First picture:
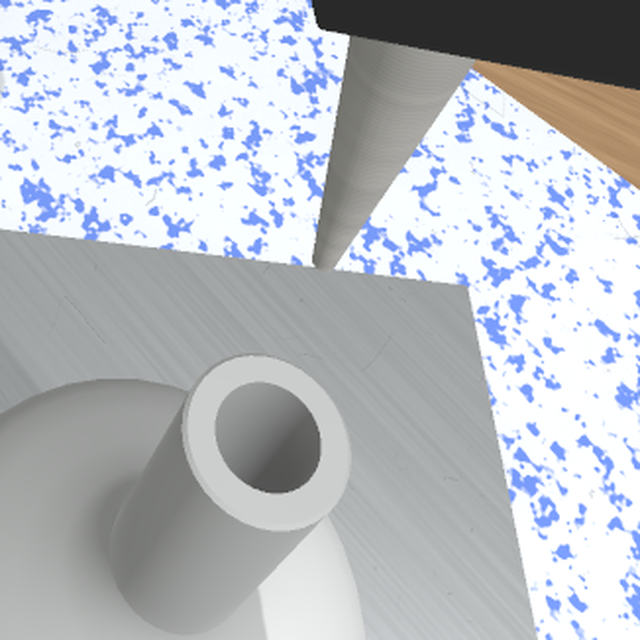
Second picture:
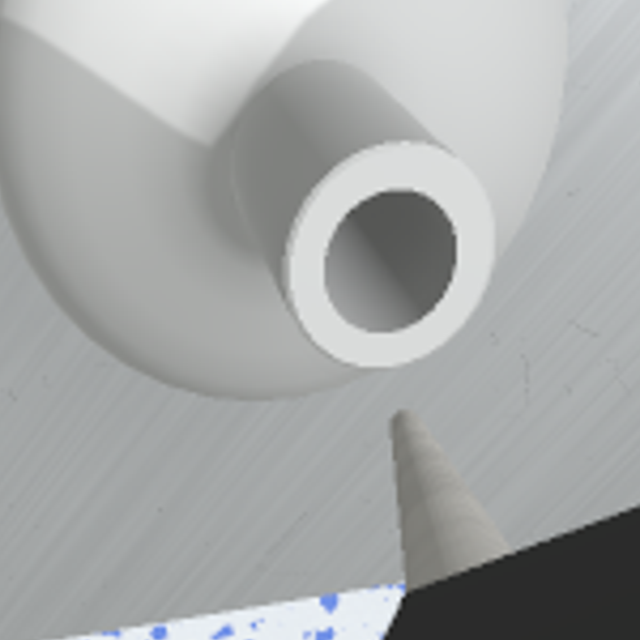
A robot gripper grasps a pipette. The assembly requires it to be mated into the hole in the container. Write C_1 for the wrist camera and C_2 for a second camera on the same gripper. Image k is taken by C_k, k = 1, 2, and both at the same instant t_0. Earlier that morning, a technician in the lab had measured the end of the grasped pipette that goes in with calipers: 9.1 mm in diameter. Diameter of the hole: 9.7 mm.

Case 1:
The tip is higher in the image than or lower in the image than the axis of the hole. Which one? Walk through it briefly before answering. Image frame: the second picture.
Tip at x=404, y=422, hole at x=390, y=263
Gap along the axis ≈ 23.8 mm
Pushed straight in, it lands at x=337, y=307
Its miss has a component of 43.7 px down in the image
Scale that way ≈ 14.69 px/mm
Offset = 43.7 / 14.69 = 3.0 mm
=> Lower
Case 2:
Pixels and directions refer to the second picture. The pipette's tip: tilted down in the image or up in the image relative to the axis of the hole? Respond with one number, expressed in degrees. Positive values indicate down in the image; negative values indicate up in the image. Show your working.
Tip at x=404, y=422
10 mm back along its center line: x=434, y=504
If it were straight, that would be at x=441, y=486
The difference has a component of 18.8 px down in the image
At about 17.4 px/mm, that's 18.8 / 17.4 = 1.1 mm
Its rear end leans asin(1.1 / 10) = 6° that way, so its tip points up in the image
=> -6
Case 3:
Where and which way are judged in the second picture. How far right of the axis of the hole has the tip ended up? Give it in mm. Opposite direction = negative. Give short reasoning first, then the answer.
Tip at x=404, y=422, hole at x=390, y=263
Gap along the axis ≈ 23.8 mm
Pushed straight in, it lands at x=337, y=307
Its miss has a component of 47.8 px left
Scale that way ≈ 13.54 px/mm
Offset = 47.8 / 13.54 = 3.5 mm
=> -3.5
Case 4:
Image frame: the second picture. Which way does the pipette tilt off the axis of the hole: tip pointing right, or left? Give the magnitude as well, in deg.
Right, 1°
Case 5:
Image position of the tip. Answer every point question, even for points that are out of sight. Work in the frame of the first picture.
x=323, y=261
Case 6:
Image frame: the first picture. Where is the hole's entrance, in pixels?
x=268, y=436
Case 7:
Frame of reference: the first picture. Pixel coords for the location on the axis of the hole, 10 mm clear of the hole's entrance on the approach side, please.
x=303, y=389
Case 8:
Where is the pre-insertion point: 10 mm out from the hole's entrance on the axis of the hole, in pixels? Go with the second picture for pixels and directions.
x=420, y=304
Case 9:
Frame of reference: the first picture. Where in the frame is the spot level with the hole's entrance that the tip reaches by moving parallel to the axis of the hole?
x=239, y=389
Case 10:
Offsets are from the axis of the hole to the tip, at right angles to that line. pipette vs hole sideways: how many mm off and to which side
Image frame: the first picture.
2.3 mm, left
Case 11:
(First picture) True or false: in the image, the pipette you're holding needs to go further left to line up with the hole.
False
